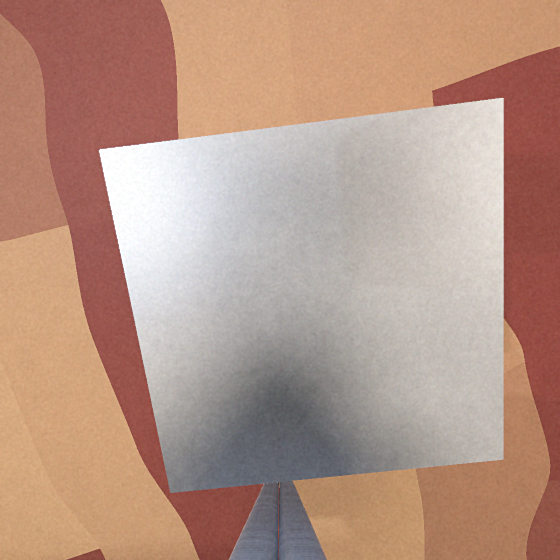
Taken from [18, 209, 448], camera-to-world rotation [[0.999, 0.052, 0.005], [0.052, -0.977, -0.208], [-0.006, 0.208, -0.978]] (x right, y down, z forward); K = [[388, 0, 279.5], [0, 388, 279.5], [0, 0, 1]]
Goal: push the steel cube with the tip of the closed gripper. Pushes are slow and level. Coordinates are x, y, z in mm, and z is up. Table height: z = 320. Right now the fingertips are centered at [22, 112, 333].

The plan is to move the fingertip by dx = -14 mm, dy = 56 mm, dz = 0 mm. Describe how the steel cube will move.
It slides, and turns clockwise by about 20° (seen from above).
